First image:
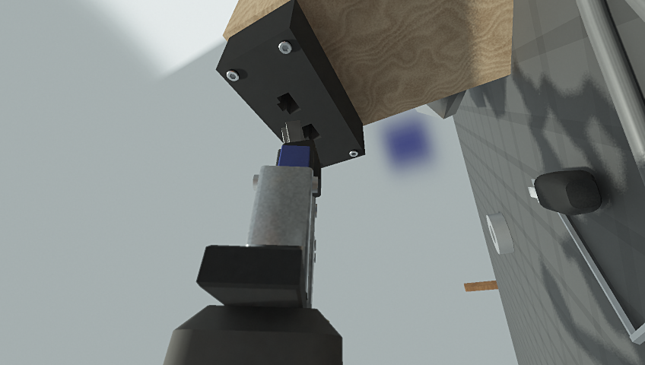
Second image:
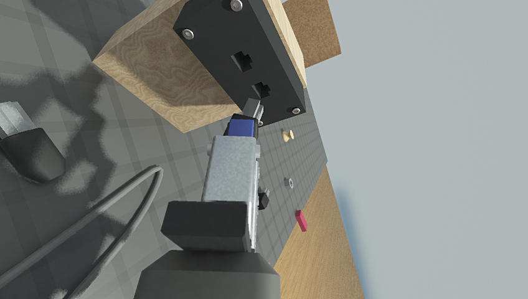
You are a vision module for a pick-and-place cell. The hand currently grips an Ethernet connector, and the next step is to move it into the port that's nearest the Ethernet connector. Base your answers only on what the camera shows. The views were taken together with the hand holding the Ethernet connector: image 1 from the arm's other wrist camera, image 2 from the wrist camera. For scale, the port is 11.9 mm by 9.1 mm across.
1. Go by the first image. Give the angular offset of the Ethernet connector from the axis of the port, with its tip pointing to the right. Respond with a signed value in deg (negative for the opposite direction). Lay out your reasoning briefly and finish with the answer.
Tip at [293, 129]
10 mm back along its center line: [296, 144]
If it were straight, that would be at [291, 145]
The difference has a component of 5.2 px to the right
At about 2.21 px/mm, that's 5.2 / 2.21 = 2.4 mm
Its rear end leans asin(2.4 / 10) = 14° that way, so its tip points to the left
=> -14

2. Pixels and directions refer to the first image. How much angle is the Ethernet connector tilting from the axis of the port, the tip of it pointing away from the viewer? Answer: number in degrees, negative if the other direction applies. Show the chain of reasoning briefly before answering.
Tip at [293, 129]
10 mm back along its center line: [296, 144]
If it were straight, that would be at [291, 145]
The difference has a component of 0.7 px toward the viewer
At about 1.48 px/mm, that's 0.7 / 1.48 = 0.5 mm
Its rear end leans asin(0.5 / 10) = 3° that way, so its tip points away from the viewer
=> 3

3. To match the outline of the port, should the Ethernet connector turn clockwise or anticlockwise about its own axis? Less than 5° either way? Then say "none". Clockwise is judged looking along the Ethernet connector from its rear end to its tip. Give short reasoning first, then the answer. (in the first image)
Across its tip, its midline runs from [284, 130] to [302, 128]
Matched to the port, that would run from [285, 134] to [301, 125]
So it's rolled about 30° clockwise
=> anticlockwise

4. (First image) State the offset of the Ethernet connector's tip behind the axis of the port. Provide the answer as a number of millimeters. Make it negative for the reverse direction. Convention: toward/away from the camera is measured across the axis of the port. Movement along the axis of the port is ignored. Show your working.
The first image: tip at [293, 129], port at [289, 103]
The second image: tip at [254, 106], port at [260, 90]
Let g be the gap along the axis, d the offset away from the first image's camera, and s the offset to the right in the first image
s ≈ 3.7 mm
In the first image it looks 11.4 mm out along the axis: 0.64 g + 0.77 d - 0.02 s = 11.4
In the second image it looks 9.0 mm out along the axis: 0.65 g - 0.75 d - 0.11 s = 9.0
Solving: g = 16.2 mm, d = 1.5 mm
=> 1.5

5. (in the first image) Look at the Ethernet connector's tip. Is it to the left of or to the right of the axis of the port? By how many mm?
right, 3.7 mm
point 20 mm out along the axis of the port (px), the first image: [285, 132]
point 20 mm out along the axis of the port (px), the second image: [259, 113]
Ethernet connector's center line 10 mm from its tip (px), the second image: [249, 118]
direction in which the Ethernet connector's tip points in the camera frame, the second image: [0.26, -0.79, 0.55]
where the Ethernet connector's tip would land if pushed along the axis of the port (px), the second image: [255, 87]
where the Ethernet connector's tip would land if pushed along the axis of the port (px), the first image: [296, 107]
